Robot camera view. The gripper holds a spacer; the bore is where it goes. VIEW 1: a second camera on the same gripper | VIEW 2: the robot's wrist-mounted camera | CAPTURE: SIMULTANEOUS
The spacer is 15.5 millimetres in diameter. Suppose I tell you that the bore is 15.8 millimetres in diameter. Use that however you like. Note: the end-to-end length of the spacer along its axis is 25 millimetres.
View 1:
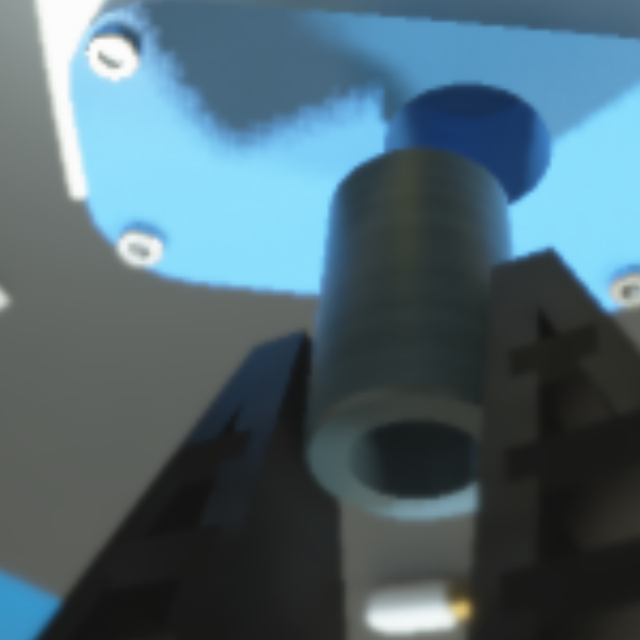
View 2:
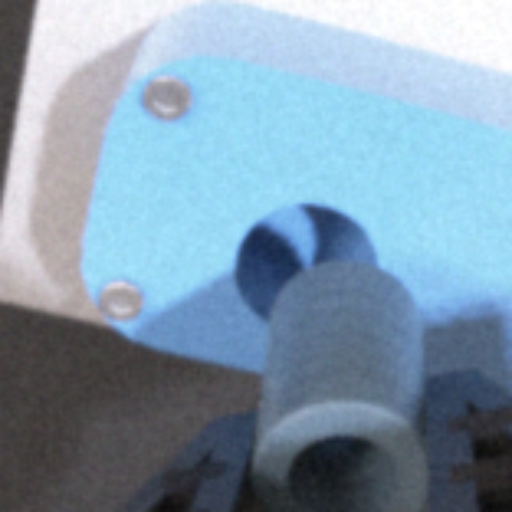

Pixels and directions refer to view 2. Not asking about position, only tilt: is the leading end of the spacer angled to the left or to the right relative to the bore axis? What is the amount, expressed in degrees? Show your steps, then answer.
Leading end at [345, 327]
20 mm back along its center line: [343, 445]
If it were straight, that would be at [355, 440]
The difference has a component of 11.3 px to the left
At about 11.46 px/mm, that's 11.3 / 11.46 = 1.0 mm
Its rear end leans asin(1.0 / 20) = 3° that way, so its leading end points to the right
So: 3° right
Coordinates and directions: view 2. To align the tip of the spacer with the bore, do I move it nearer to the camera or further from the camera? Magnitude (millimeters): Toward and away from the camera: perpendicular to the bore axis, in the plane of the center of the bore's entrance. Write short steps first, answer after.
View 2: leading end at [345, 327], bore at [306, 270]
View 1: leading end at [419, 220], bore at [467, 152]
Let g be the gap along the axis, d the offset away from view 2's camera, and s the offset to the right in view 2
s ≈ 3.7 mm
In view 2 it looks 6.0 mm out along the axis: 0.45 g + 0.89 d - 0.03 s = 6.0
In view 1 it looks 5.8 mm out along the axis: 0.63 g - 0.75 d + 0.19 s = 5.8
Solving: g = 10.2 mm, d = 1.7 mm
So: 1.7 mm nearer
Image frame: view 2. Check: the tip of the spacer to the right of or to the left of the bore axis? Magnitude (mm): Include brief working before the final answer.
Leading end at [345, 327], bore at [306, 270]
Gap along the axis ≈ 10.2 mm
Pushed straight in, it lands at [341, 282]
Its miss has a component of 33.8 px to the right
Scale that way ≈ 9.15 px/mm
Offset = 33.8 / 9.15 = 3.7 mm
So: 3.7 mm right
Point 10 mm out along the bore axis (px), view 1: [466, 226]
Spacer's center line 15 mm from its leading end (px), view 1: [418, 352]
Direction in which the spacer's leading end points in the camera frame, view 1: [0.00, -0.59, 0.81]
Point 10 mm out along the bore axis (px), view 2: [308, 314]
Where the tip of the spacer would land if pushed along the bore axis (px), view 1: [424, 144]
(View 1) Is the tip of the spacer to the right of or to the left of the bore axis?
Left
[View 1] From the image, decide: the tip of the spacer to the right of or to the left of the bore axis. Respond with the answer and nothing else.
Left
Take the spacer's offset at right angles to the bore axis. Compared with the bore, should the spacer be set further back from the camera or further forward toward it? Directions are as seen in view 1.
Further back
